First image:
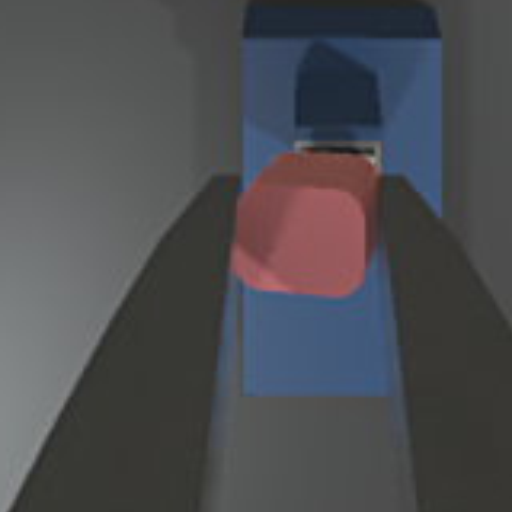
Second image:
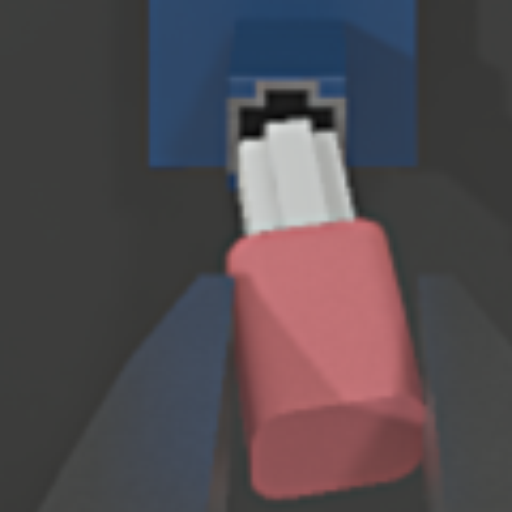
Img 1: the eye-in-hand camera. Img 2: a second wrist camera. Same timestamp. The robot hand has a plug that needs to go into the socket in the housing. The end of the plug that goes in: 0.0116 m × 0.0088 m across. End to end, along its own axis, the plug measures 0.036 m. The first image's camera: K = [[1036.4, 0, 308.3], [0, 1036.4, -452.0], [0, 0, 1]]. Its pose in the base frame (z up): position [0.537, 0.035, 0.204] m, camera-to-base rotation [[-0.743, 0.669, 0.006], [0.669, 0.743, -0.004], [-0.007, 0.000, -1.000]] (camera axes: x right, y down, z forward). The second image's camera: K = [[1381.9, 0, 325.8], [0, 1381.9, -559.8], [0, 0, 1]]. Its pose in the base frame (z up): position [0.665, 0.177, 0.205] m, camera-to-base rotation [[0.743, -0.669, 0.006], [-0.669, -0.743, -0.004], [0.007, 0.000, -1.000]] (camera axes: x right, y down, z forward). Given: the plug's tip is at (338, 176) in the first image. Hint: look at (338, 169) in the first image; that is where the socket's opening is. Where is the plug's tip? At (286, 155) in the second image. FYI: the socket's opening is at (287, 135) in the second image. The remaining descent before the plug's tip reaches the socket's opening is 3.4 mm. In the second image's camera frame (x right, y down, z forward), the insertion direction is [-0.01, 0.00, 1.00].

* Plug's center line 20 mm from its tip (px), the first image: (318, 208)
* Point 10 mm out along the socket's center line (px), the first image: (339, 207)
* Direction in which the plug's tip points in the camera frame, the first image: [0.17, 0.33, 0.93]
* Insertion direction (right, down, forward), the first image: [0.01, 0.00, 1.00]
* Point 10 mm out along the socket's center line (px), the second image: (285, 177)
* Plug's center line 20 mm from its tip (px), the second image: (313, 303)
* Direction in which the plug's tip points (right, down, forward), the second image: [-0.17, -0.33, 0.93]
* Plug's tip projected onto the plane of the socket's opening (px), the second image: (286, 142)
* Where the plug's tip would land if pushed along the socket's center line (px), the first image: (338, 163)

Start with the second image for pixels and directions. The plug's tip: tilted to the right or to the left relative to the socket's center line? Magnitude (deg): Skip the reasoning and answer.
10.5° left

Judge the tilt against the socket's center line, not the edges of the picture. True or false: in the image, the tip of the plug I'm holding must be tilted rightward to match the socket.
True

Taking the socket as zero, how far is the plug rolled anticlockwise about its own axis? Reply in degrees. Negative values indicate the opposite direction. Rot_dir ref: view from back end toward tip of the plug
0.0

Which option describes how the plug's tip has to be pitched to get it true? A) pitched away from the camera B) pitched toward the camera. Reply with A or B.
A

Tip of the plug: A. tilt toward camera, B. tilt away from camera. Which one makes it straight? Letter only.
B

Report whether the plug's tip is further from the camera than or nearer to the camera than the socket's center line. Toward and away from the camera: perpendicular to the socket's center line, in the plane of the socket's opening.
Further

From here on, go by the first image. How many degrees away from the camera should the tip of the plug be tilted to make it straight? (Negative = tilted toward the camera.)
-19.8°

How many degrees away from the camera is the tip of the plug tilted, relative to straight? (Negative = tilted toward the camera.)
19.8°

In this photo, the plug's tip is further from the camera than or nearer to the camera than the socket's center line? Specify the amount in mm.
1 mm nearer

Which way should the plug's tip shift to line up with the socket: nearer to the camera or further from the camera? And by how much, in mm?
1 mm further
